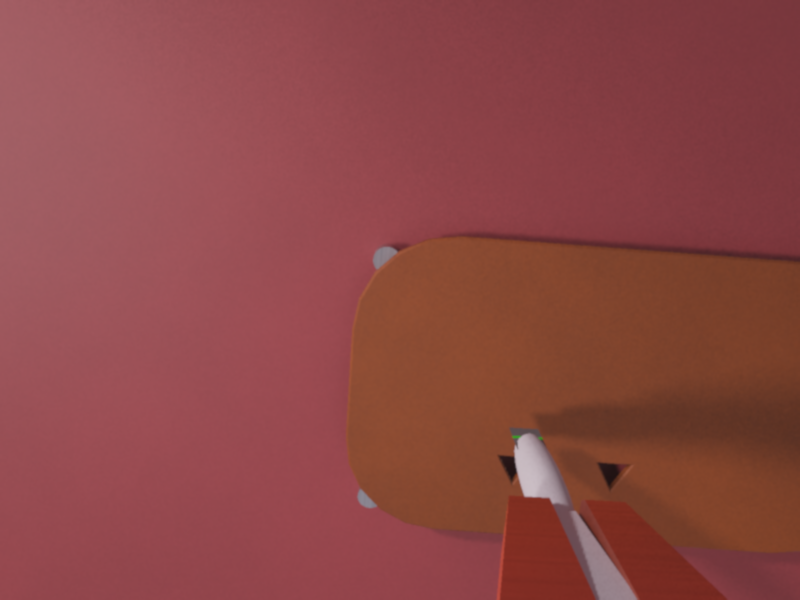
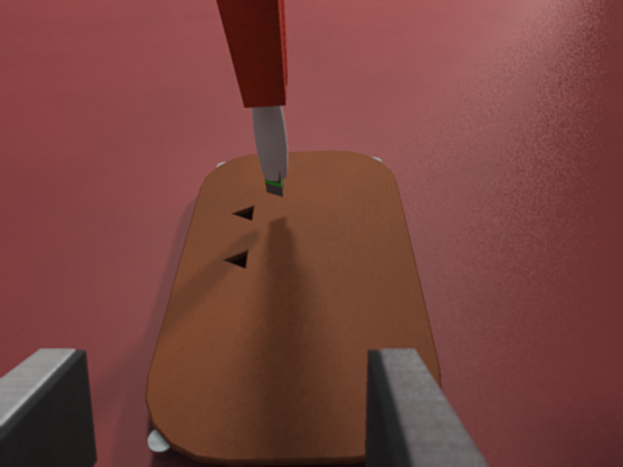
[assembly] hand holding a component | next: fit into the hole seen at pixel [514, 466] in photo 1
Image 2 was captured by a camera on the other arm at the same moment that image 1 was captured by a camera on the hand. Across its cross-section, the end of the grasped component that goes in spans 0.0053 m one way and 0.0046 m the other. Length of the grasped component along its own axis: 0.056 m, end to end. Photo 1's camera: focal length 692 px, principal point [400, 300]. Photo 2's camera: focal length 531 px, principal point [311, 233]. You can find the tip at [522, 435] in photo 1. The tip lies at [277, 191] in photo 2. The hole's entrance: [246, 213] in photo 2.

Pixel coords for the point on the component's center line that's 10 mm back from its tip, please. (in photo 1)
[533, 462]
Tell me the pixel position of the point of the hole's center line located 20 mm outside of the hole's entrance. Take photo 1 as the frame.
[532, 523]
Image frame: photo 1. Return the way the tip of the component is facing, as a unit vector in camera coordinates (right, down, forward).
[-0.02, -0.27, 0.96]
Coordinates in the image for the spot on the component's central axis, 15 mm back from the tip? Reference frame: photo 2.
[271, 144]
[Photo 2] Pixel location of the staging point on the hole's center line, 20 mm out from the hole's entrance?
[237, 150]
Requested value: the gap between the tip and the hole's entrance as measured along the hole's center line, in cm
0.63
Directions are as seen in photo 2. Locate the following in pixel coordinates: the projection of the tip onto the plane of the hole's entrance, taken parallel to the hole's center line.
[279, 210]
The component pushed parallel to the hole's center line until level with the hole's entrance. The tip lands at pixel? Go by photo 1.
[516, 421]
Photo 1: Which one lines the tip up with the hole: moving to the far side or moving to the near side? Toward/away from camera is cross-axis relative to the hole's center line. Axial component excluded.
far side
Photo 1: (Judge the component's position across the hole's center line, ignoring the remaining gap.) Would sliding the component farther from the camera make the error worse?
No
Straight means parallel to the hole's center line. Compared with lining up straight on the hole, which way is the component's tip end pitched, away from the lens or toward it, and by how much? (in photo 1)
Toward the lens, 2°
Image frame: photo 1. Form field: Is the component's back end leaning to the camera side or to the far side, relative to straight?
The back end leans 2° to the far side.
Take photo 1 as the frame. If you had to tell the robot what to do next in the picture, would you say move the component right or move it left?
I'd say move it left.
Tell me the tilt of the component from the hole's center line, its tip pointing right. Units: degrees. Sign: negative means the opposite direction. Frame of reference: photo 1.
-1
